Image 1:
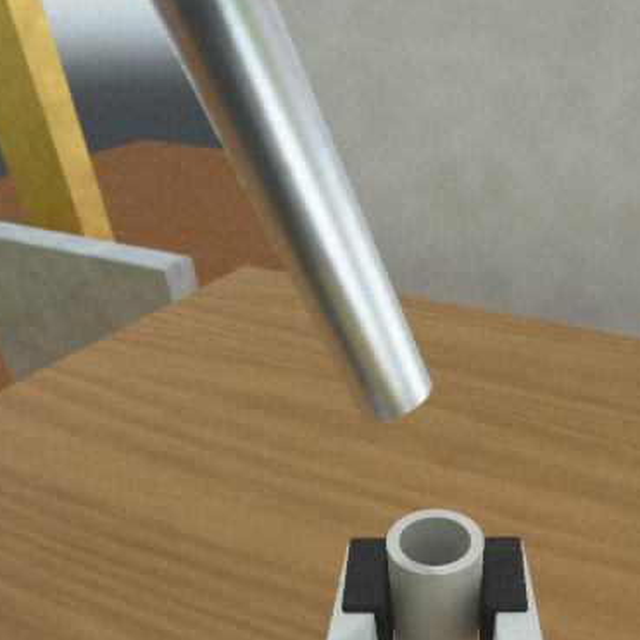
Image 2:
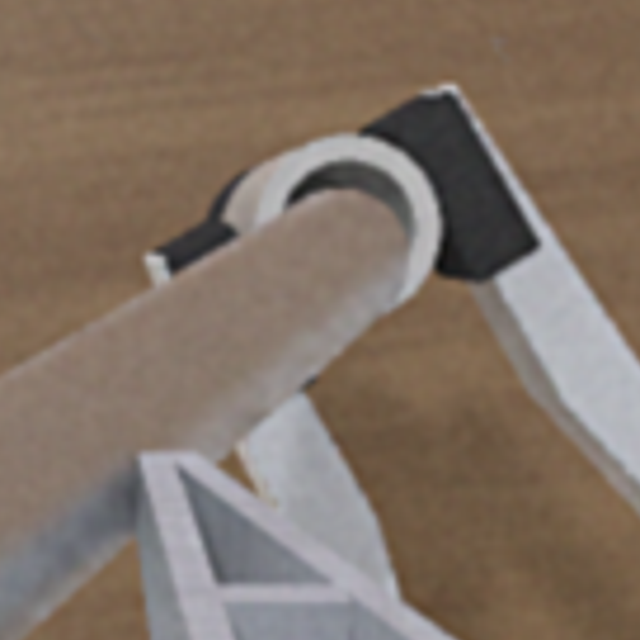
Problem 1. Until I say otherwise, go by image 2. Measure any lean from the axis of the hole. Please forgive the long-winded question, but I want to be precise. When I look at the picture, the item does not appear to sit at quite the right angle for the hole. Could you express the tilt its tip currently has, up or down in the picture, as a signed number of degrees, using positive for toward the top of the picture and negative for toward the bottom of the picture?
+8°

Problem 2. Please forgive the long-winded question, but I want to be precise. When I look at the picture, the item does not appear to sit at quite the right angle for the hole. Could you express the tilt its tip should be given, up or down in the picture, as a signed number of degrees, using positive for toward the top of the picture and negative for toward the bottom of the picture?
-8°

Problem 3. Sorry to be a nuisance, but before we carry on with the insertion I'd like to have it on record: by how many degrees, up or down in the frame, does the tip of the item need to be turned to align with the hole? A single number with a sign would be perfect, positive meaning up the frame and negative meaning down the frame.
-8°

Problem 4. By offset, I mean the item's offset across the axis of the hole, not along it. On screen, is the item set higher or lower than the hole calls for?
lower

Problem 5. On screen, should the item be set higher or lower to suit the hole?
higher

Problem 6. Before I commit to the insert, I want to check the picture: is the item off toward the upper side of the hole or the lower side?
It's off toward the lower side in the picture.

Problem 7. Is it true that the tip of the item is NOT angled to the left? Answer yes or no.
yes

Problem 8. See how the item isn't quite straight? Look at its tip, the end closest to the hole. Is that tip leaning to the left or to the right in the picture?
Right

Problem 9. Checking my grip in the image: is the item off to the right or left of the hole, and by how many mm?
Left, 4.3 mm

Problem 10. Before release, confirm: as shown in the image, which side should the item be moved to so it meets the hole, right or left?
Right

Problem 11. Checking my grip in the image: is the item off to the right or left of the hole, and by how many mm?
Left, 4.3 mm
